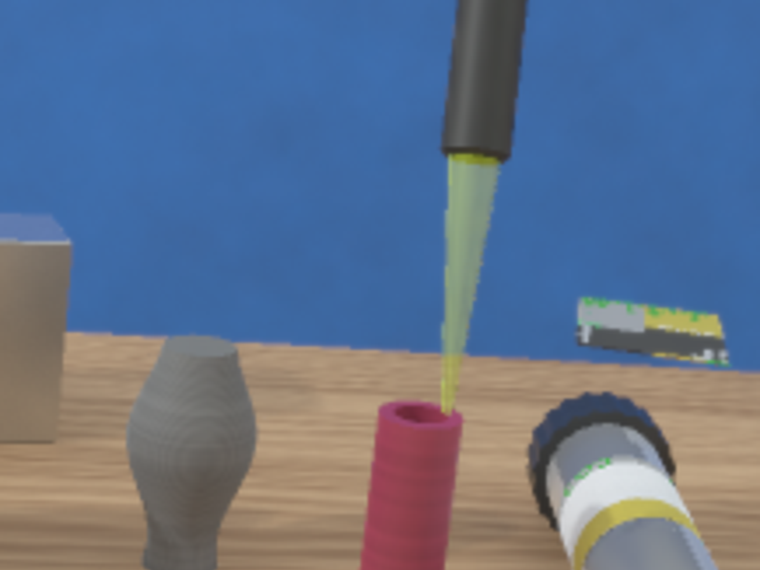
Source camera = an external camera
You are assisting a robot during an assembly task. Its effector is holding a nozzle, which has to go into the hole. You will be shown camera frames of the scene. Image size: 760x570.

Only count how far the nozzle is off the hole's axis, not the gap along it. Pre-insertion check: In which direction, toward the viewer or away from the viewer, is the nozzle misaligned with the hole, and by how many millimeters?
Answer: Toward the viewer, 10.4 mm
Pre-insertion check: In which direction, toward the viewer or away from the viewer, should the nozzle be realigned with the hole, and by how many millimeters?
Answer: Away from the viewer, 10.4 mm
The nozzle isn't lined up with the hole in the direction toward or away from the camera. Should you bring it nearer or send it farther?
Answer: Farther
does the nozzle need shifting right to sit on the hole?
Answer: no
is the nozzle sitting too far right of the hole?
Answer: yes
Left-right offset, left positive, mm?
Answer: -4.2 mm
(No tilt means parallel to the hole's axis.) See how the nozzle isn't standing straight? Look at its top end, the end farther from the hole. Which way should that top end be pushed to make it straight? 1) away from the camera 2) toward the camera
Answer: 2
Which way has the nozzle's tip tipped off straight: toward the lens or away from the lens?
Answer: Toward the lens, by 20°.
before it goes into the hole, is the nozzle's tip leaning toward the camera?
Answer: yes
